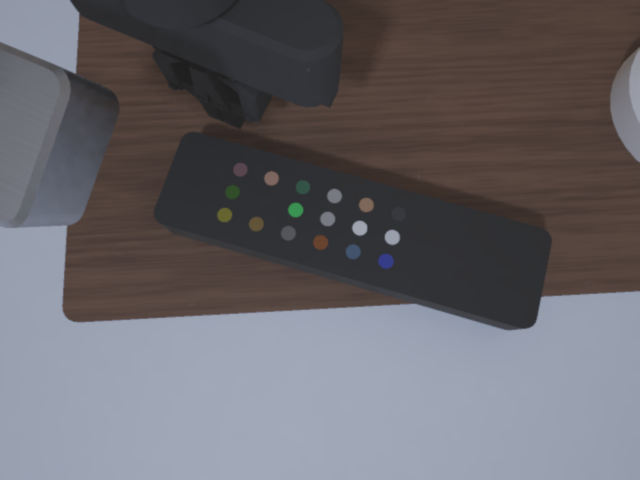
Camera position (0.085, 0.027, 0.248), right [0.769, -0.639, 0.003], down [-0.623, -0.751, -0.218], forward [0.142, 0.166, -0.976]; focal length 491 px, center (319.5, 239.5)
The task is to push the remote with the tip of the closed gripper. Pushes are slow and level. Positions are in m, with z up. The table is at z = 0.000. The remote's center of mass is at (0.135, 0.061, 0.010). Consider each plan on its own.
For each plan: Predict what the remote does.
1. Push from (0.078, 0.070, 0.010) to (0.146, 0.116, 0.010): It slides, and turns clockwise by about 40° (seen from above).
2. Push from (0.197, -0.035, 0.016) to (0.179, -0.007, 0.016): It slides along with almost no turn.
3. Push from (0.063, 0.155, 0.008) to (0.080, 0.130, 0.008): It slides along with almost no turn.
